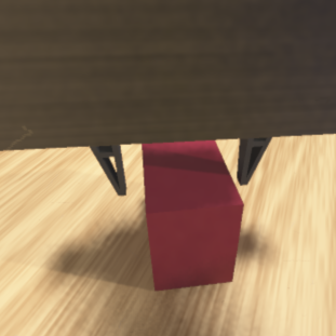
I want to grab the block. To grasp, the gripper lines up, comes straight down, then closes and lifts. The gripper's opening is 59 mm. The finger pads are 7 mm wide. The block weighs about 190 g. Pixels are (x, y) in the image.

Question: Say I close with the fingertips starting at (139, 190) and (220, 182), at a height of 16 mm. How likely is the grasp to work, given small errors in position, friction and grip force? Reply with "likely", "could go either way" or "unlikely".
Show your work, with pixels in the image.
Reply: Way in: clear.
The fingers overlap it by 42 mm from their tips.
Width at the pads: 44 mm
Once gripped, the pads press on it head-on.
Weight: about 190 g
Center of mass: (183, 201), 34 mm horizontally from the middle of where it's gripped
The pads can hold that.
Answer: likely
